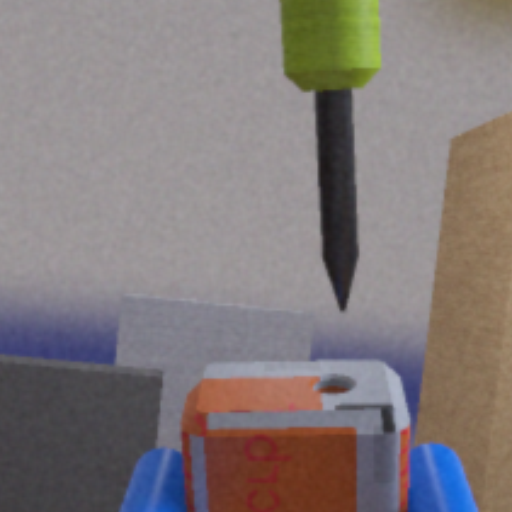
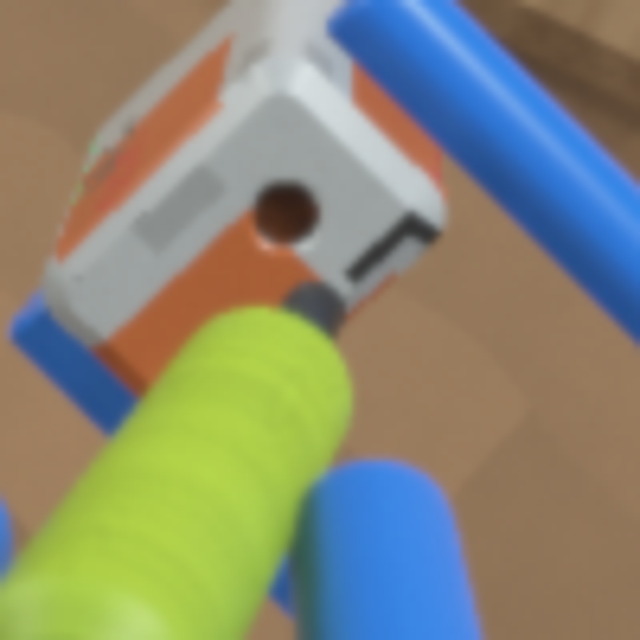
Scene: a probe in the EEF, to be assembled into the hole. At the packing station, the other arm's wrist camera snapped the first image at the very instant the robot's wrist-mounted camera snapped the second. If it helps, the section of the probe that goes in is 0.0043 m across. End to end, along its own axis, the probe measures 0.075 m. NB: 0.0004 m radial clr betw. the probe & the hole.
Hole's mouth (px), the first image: x=332, y=383
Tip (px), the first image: x=342, y=311
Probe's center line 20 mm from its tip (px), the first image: x=335, y=136
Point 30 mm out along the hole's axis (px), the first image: x=330, y=142
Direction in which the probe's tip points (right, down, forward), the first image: [0.06, 0.97, 0.24]
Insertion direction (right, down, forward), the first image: [0.03, 0.92, 0.38]
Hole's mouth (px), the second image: x=285, y=216
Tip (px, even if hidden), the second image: x=329, y=288
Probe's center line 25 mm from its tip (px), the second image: x=267, y=386
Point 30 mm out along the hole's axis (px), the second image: x=269, y=358
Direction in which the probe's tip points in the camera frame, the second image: [0.25, -0.21, 0.95]
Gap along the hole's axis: 11 mm
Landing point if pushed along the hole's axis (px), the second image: x=331, y=240
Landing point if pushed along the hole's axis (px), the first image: x=343, y=396

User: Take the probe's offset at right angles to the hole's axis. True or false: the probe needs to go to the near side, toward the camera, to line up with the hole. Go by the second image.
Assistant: True

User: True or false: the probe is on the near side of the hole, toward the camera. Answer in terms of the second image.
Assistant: False

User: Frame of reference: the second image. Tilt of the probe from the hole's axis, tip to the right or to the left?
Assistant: Right

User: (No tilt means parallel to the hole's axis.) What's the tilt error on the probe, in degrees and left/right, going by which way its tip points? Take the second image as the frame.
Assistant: 8° right

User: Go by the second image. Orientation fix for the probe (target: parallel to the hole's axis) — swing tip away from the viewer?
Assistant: No

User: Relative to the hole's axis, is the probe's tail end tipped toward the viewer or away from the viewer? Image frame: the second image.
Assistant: Toward

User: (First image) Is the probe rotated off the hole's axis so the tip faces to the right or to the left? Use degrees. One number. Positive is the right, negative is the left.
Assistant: 2

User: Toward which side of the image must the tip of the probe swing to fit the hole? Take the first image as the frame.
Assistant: Left

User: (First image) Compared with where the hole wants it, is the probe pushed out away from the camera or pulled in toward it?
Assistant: Pulled in

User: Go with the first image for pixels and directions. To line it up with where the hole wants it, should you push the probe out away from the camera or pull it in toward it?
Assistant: Push out
